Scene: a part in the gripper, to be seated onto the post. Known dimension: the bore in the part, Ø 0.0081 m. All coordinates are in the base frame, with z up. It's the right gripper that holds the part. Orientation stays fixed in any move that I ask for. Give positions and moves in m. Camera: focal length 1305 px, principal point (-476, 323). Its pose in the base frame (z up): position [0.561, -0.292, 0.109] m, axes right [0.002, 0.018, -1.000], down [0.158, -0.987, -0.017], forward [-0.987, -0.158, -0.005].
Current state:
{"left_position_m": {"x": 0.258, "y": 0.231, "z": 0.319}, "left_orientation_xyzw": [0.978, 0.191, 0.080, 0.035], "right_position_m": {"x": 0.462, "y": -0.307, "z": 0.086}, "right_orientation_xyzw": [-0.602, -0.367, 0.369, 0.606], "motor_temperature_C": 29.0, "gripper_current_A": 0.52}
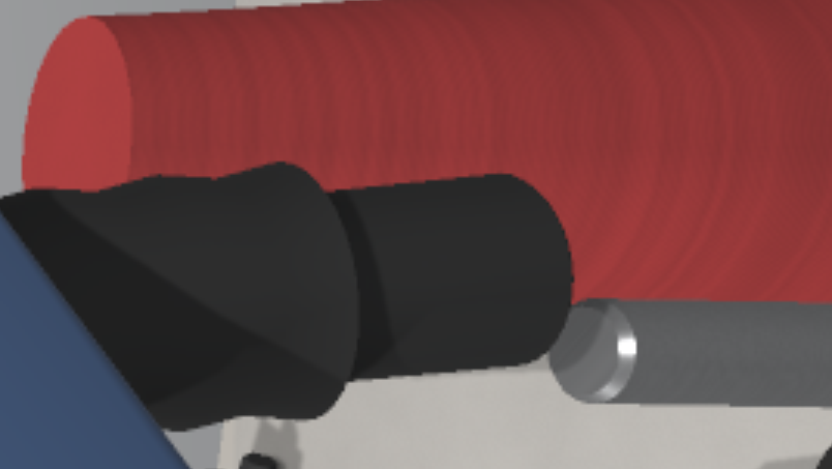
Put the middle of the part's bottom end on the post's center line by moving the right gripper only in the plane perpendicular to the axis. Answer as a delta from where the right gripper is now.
{"x": 0.002, "y": -0.006, "z": 0.000}
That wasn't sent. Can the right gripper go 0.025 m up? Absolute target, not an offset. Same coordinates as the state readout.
{"x": 0.462, "y": -0.307, "z": 0.111}
